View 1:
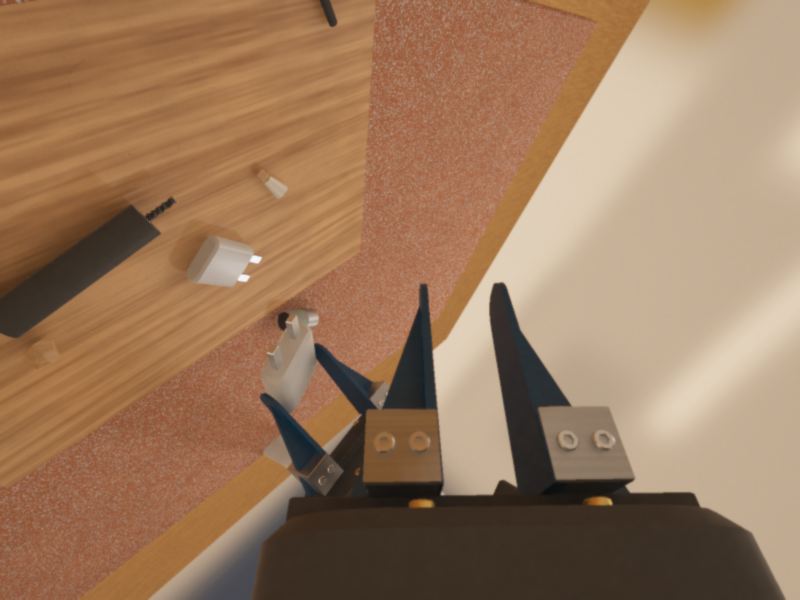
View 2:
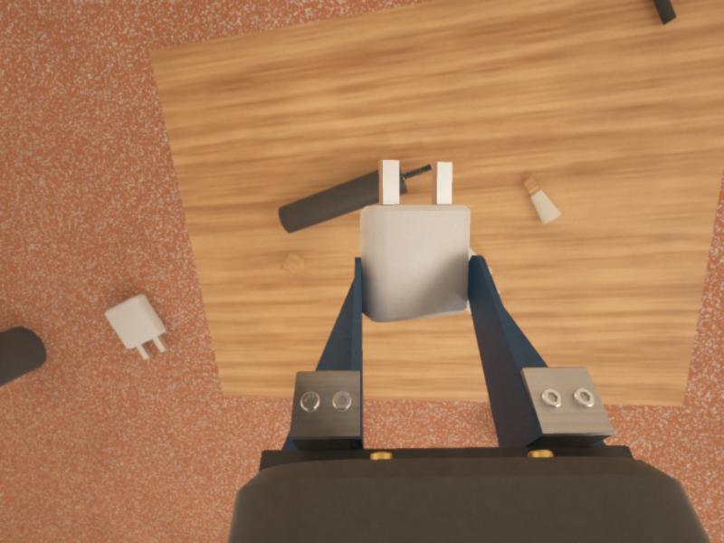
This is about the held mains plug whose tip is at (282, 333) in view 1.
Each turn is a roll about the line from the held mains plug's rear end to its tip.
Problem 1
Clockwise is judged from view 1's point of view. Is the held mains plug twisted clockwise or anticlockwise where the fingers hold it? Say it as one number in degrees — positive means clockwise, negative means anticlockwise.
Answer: -18
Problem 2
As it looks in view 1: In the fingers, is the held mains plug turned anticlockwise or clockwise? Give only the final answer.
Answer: Anticlockwise
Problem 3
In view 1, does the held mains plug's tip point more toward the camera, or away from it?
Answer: Toward
